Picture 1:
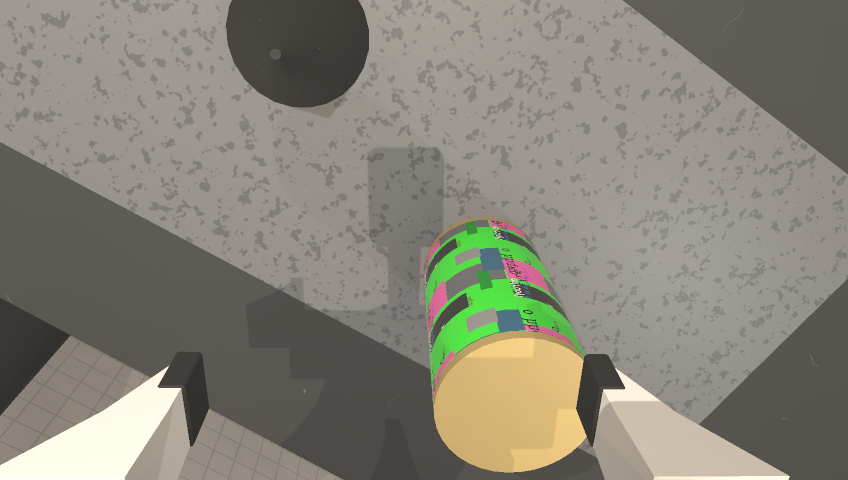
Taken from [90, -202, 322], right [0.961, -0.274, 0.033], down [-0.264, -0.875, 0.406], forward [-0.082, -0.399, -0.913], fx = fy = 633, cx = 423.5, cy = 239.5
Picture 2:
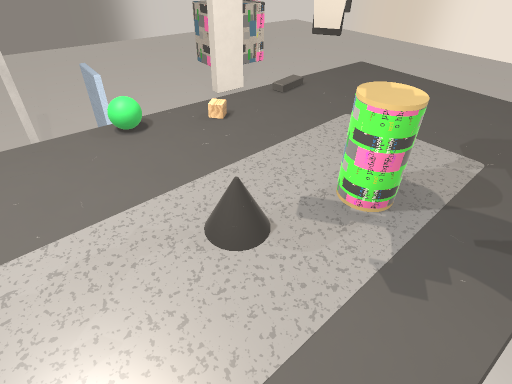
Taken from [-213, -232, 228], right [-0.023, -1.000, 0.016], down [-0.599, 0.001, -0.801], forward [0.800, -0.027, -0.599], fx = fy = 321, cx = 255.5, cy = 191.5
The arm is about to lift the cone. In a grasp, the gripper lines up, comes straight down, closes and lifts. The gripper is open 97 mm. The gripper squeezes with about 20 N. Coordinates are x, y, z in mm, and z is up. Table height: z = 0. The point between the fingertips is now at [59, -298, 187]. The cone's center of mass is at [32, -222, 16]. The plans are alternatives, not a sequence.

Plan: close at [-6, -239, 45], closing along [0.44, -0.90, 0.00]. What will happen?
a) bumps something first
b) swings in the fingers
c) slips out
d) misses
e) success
d

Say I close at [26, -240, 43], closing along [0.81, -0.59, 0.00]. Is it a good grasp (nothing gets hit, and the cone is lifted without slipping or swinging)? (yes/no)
no

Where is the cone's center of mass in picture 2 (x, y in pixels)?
[237, 214]

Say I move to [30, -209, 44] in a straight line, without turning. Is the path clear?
Yes

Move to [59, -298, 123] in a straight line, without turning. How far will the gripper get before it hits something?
All the way
